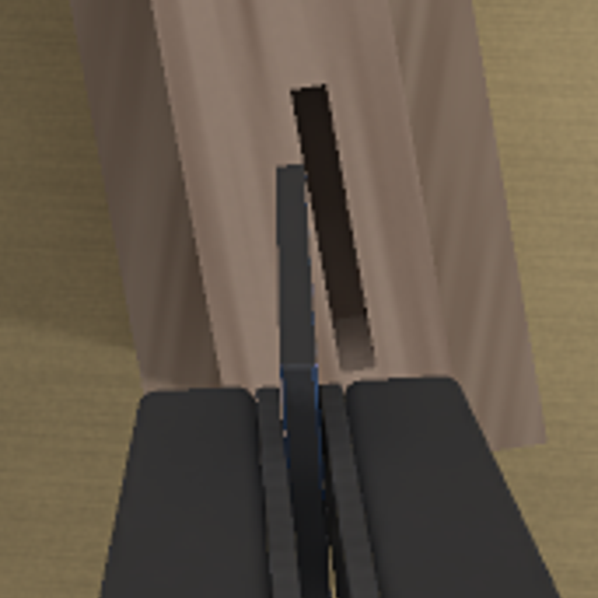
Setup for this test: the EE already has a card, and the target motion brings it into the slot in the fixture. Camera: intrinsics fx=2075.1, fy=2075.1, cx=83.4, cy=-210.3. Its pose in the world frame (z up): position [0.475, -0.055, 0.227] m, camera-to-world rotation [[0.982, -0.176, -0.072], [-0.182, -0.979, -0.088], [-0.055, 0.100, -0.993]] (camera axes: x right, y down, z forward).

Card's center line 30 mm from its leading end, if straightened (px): (324, 495)
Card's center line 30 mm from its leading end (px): (309, 537)
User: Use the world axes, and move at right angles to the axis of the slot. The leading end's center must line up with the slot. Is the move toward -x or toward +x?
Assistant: +x
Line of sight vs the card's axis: 25°
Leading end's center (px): (300, 318)
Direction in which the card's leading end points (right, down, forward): [0.08, -0.19, 0.98]
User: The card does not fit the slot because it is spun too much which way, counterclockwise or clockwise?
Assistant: clockwise
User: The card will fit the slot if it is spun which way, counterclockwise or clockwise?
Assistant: counterclockwise
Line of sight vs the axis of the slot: 18°
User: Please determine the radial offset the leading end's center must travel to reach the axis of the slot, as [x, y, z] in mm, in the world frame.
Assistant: [3.8, -1.3, 0.0]
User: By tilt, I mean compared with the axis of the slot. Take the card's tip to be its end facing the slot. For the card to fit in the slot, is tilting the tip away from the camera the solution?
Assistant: Yes
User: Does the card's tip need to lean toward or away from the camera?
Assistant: It needs to lean away from the camera.
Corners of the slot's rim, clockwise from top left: (290, 90), (326, 84), (377, 367), (340, 373)
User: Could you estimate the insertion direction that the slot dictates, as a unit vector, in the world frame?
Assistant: [0.00, 0.00, -1.00]
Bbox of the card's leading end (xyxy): [275, 163, 323, 468]
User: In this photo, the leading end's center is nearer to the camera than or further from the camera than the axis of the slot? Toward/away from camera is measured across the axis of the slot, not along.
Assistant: Nearer
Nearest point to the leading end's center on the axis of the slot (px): (353, 326)
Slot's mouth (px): (333, 229)
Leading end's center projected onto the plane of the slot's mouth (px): (286, 222)
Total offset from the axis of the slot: 4.0 mm
